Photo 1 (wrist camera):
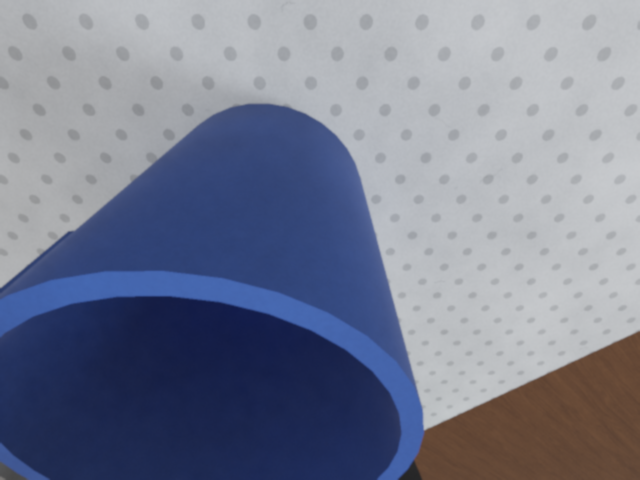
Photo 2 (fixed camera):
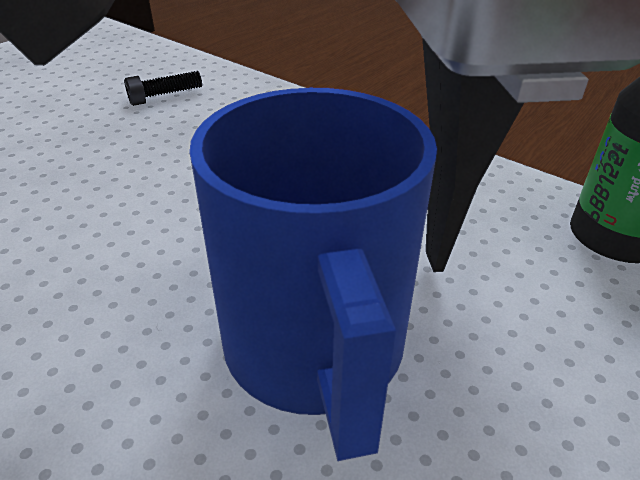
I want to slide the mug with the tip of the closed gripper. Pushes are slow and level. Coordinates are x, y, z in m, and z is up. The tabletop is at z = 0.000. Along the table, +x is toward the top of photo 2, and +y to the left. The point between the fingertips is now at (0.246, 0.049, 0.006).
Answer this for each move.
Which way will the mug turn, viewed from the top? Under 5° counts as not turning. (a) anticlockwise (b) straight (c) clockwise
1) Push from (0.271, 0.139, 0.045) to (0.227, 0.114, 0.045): b
